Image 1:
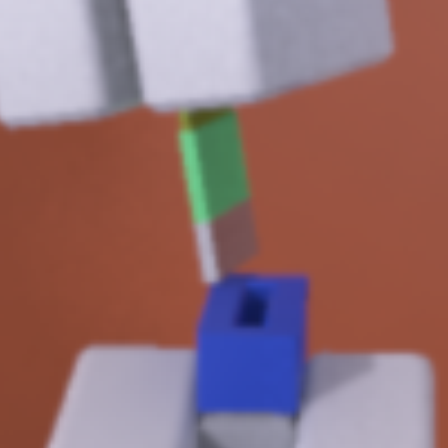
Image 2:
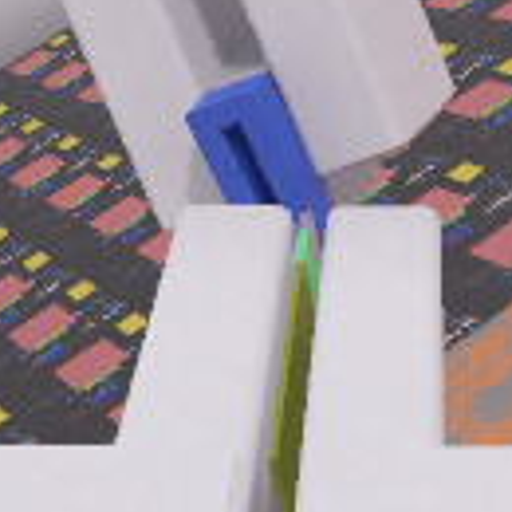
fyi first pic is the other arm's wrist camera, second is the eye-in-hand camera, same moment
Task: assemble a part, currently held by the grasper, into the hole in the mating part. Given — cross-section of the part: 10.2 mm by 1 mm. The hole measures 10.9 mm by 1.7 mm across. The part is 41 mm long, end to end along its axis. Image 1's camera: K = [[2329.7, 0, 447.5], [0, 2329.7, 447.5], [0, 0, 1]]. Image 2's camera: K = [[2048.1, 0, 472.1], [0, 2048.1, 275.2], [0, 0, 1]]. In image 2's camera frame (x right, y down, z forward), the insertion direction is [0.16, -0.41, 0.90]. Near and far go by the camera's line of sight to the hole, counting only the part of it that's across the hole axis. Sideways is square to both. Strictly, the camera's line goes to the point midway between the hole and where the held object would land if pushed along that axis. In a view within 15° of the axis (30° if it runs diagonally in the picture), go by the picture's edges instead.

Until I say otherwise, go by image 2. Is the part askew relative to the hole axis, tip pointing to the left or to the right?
Left
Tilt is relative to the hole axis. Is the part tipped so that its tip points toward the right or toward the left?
Its tip points toward the left.
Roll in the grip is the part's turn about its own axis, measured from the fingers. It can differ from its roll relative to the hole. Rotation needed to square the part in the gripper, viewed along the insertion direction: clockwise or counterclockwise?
Clockwise
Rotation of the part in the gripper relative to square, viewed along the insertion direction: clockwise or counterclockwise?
Counterclockwise
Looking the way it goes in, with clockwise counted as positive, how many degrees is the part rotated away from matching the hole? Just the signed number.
+12
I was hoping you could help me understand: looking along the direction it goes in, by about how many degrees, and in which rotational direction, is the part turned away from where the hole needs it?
12° clockwise
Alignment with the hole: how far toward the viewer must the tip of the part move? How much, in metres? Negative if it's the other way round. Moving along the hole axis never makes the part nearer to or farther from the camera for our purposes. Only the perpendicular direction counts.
0.0031
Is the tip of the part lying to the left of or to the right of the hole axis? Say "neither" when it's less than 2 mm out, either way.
Right
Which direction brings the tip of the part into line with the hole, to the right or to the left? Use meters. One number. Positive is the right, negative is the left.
-0.0078
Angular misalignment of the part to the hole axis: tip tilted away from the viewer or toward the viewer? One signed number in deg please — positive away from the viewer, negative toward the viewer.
6
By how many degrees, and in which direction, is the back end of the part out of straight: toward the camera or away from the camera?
6°, toward the camera
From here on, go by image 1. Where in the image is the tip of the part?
(232, 267)
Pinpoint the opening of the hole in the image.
(254, 303)
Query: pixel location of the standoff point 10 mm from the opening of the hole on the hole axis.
(256, 150)
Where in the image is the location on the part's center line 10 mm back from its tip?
(208, 121)
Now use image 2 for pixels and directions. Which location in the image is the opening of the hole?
(258, 187)
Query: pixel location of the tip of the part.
(319, 267)
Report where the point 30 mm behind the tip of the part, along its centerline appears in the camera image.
(300, 443)
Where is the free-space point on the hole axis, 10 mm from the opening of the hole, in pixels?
(225, 235)
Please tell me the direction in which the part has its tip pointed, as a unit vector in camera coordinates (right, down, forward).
[-0.02, -0.41, 0.91]
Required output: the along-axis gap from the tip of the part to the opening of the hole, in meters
0.0003 m
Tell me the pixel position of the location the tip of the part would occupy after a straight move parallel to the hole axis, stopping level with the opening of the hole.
(320, 265)
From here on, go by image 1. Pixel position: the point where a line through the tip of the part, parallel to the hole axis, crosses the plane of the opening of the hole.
(232, 272)
